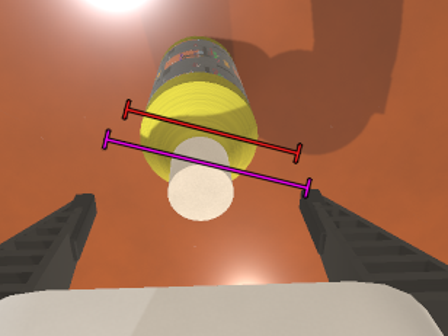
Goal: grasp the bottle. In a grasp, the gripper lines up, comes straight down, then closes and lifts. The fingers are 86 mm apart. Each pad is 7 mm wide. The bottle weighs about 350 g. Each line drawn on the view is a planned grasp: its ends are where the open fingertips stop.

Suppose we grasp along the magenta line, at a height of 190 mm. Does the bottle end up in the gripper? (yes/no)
no
